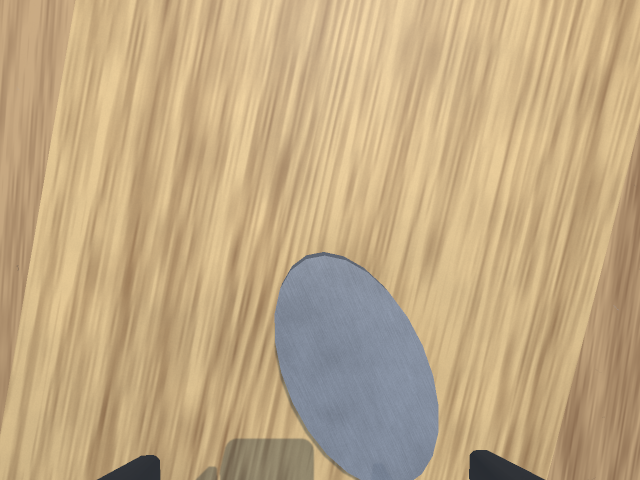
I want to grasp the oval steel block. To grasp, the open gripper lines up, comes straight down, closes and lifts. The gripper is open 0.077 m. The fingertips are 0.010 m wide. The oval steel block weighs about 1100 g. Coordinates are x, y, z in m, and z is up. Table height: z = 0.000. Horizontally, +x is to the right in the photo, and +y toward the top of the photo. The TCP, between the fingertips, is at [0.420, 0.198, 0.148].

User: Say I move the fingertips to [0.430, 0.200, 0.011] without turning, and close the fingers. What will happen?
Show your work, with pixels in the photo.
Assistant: Open fingertips: [261, 325] and [406, 323]
Their height above the table: 0.011 m
Way in: a finger hits the oval steel block at [409, 332].
Answer: A finger hits the oval steel block on the way in.
